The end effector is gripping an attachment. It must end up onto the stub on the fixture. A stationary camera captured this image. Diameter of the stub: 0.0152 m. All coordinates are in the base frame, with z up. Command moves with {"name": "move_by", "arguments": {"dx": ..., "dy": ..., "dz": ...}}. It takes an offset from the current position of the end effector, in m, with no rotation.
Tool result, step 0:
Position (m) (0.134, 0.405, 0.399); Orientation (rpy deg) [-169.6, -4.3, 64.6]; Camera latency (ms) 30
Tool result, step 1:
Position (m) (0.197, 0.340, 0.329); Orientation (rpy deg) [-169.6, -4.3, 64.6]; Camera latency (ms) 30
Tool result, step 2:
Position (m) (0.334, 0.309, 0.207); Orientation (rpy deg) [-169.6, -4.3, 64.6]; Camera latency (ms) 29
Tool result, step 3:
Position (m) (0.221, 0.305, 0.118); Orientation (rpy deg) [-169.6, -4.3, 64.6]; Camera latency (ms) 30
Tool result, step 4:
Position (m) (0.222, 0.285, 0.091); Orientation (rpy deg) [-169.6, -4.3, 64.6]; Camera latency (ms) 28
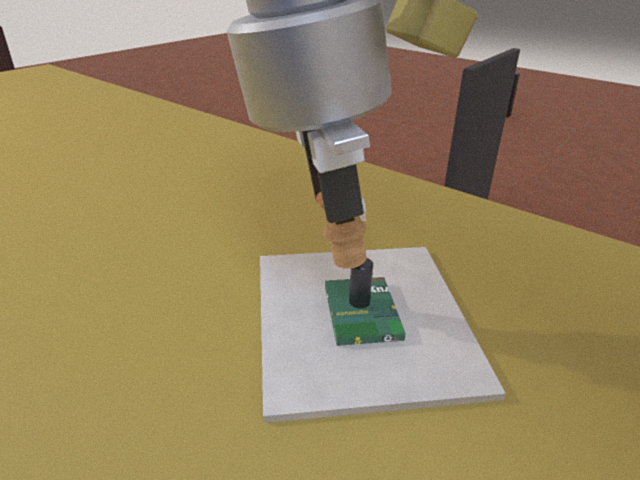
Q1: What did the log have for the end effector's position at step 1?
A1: (0.197, 0.340, 0.329)
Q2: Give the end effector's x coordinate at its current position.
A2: 0.222
